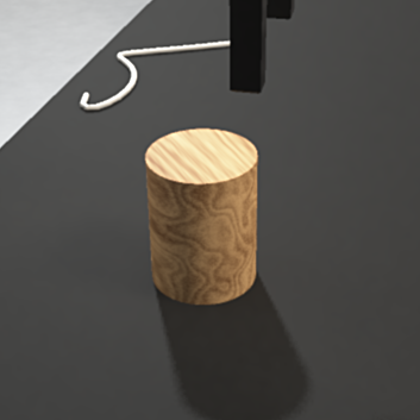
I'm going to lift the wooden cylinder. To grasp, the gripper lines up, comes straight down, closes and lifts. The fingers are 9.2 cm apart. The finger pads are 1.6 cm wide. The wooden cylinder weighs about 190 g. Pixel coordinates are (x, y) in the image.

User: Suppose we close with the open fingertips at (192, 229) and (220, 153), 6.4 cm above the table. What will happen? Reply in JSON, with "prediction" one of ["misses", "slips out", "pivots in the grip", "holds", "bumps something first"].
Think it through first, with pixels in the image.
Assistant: Way in: clear.
The fingers overlap it by 2.5 cm from their tips.
Width at the pads: 6.7 cm
Once gripped, the pads press on it head-on.
Weight: about 190 g
Center of mass: (202, 216), 0.3 cm horizontally from the middle of where it's gripped
The pads can hold that.
Answer: {"prediction": "holds"}
